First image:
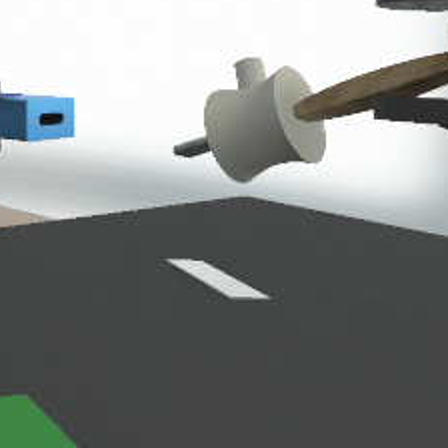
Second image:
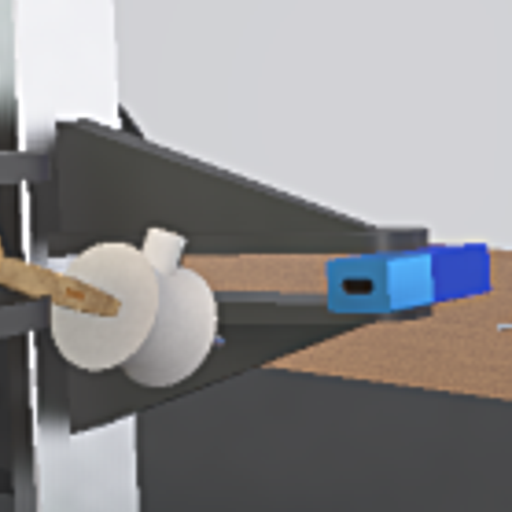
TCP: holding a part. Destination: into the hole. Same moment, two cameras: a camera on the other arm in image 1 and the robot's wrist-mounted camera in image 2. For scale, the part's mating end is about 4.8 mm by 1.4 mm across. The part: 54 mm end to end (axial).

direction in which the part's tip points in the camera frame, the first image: [-0.80, 0.33, 0.50]

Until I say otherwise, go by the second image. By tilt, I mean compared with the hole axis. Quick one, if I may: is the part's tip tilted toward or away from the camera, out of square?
Away
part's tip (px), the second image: [207, 340]
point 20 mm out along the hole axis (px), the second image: [254, 304]
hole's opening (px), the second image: [357, 286]
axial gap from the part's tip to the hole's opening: 29 mm
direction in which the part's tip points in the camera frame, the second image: [0.45, 0.33, 0.83]
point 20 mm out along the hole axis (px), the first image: [137, 126]
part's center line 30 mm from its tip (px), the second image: [35, 281]

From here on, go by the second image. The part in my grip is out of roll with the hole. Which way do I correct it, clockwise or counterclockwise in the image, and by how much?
Counterclockwise, by 12°.

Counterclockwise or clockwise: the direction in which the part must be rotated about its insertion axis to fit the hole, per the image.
counterclockwise
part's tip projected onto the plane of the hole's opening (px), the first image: [52, 137]
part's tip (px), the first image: [181, 152]
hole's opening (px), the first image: [51, 119]
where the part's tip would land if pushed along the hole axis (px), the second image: [360, 309]

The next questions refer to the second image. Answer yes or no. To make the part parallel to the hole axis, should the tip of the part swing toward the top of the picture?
yes

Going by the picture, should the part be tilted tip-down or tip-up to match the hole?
tip-up

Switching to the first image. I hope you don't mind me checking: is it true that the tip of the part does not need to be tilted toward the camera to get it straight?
Yes

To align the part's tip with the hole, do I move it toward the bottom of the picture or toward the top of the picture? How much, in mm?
up, 3 mm

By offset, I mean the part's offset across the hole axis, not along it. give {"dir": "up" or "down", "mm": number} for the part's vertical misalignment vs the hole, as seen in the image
{"dir": "down", "mm": 3}
